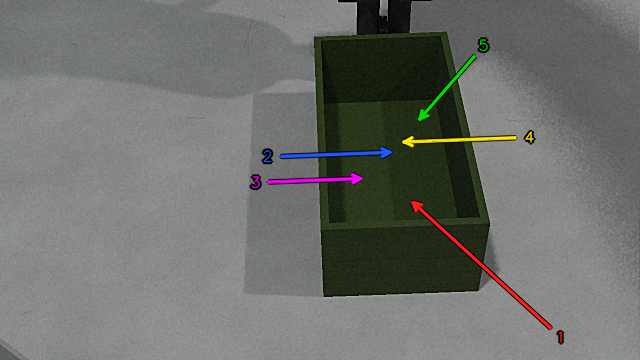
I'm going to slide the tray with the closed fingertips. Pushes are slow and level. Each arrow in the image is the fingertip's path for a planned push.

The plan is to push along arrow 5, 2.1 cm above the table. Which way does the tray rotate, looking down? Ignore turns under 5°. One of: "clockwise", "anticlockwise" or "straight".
anticlockwise
